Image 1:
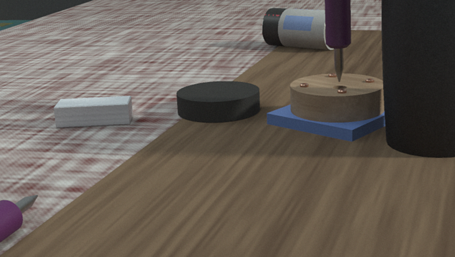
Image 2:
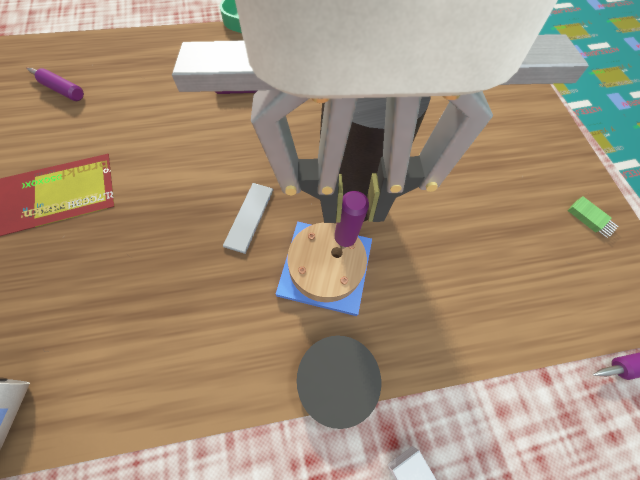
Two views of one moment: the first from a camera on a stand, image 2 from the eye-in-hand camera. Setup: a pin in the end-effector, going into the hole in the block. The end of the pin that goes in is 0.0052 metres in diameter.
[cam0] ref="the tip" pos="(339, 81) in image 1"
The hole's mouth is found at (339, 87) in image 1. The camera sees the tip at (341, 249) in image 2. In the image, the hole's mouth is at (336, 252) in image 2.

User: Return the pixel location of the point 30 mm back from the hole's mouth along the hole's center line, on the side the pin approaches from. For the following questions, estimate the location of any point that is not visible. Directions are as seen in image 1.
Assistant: (339, 35)

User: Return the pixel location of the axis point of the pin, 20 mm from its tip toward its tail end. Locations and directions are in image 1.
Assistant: (338, 46)

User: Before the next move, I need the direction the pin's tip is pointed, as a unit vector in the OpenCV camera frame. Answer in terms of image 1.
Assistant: [0.06, 0.96, 0.28]

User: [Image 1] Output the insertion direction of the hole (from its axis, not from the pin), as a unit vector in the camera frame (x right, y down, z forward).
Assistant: [0.05, 0.95, 0.30]

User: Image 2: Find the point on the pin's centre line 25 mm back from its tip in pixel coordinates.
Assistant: (346, 234)

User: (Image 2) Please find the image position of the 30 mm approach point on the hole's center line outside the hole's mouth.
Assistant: (341, 233)

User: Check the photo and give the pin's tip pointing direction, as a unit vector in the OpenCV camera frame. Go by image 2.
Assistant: [-0.04, 0.39, 0.92]

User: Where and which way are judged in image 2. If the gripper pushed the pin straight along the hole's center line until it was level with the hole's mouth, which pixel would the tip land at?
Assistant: (341, 251)

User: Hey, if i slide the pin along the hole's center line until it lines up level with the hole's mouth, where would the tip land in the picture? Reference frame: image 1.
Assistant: (339, 88)

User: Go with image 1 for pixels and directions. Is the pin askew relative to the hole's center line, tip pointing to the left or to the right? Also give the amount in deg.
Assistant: right, 1 degree

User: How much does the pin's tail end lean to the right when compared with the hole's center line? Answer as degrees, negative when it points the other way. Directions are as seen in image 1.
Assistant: -1

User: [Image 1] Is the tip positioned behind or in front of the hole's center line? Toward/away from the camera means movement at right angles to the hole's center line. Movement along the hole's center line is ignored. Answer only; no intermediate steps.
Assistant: in front

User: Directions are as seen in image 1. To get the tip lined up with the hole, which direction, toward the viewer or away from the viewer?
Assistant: away
